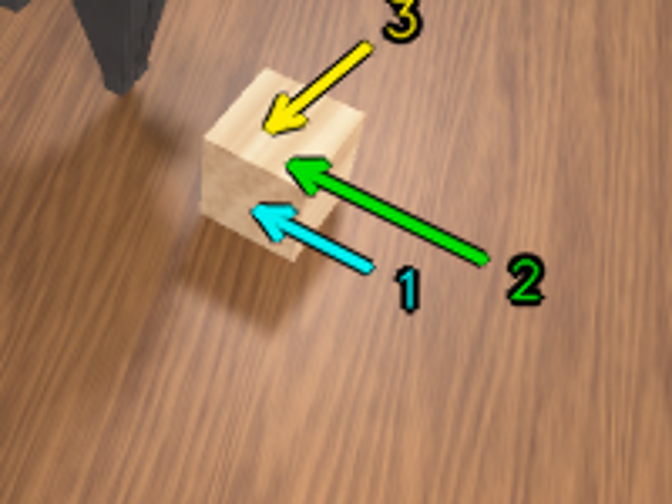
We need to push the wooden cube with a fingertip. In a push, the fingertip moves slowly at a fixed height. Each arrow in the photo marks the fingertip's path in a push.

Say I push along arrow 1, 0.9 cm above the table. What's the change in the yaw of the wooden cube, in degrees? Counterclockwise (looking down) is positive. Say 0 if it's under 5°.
-25
